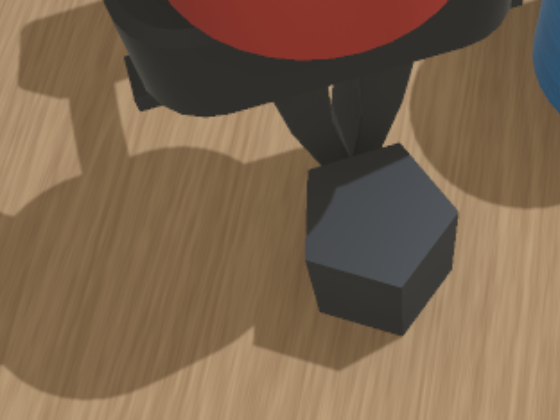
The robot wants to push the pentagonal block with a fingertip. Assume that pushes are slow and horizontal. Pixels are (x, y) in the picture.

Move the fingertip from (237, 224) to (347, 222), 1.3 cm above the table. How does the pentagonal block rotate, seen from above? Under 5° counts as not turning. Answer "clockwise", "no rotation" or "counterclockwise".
clockwise
